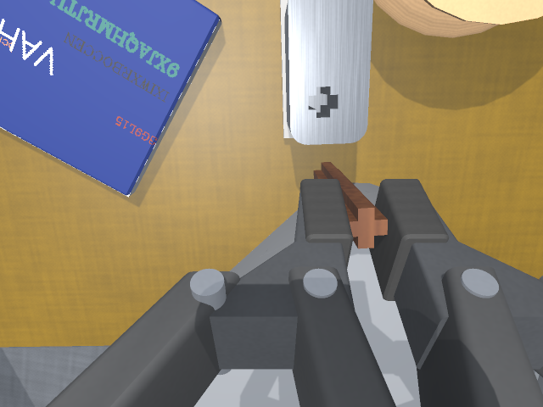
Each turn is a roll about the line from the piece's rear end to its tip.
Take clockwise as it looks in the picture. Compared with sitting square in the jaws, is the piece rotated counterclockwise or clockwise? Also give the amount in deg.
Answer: 4° counterclockwise

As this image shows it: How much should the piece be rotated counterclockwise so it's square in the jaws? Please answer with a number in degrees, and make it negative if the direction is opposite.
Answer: -4

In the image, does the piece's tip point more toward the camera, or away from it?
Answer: Away
